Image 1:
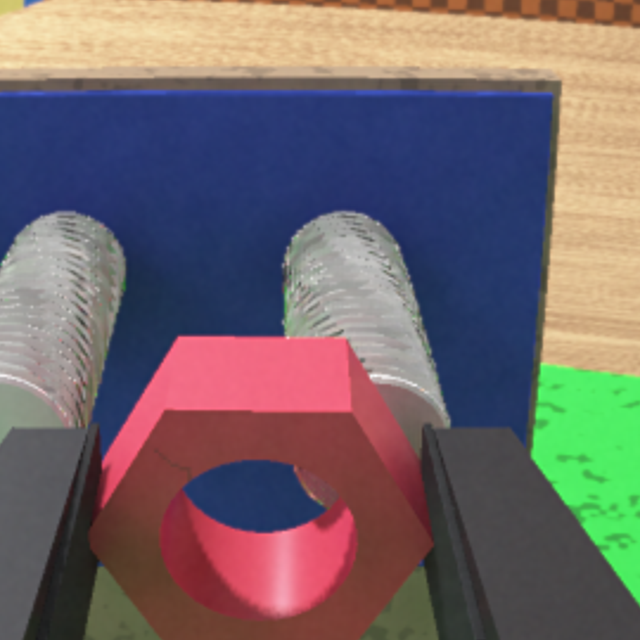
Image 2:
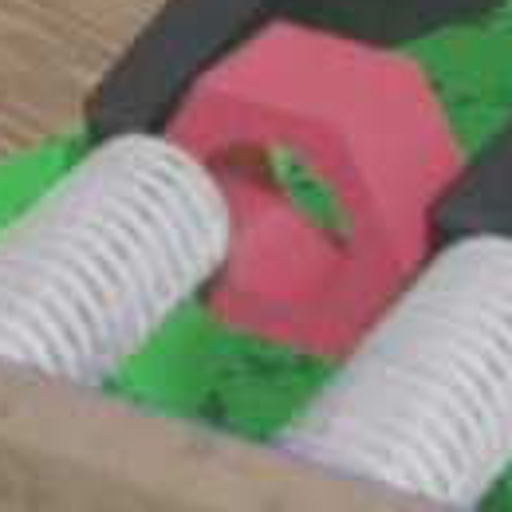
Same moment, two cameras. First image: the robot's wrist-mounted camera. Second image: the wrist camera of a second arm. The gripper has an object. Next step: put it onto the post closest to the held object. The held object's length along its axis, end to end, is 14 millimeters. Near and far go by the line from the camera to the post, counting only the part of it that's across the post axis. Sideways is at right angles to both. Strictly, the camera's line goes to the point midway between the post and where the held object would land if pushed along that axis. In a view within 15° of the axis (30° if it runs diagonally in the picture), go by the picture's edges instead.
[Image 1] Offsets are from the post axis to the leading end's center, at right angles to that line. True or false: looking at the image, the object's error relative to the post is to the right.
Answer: False

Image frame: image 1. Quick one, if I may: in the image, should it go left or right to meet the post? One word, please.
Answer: right

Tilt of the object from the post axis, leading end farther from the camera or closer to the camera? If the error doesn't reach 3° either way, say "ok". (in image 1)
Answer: ok

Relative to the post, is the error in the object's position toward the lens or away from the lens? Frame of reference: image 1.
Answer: Toward the lens

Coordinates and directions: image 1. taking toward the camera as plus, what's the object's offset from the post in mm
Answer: +1.2 mm

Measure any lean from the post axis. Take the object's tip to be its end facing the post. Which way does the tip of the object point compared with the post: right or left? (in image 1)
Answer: Right

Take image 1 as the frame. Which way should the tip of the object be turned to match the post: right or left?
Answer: Left
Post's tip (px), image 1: (373, 452)
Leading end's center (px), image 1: (262, 459)
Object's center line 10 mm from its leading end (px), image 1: (259, 519)
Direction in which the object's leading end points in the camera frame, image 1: [0.03, -0.38, 0.93]
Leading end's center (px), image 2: (268, 224)
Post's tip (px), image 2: (160, 207)
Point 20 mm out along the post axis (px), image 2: (269, 109)
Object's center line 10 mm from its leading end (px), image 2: (324, 177)
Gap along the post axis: 1.9 mm
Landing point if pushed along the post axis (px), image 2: (258, 234)
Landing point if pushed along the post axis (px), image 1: (262, 450)

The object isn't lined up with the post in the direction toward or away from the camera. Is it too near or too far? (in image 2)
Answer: Too near

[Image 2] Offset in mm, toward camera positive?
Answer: 6.8 mm
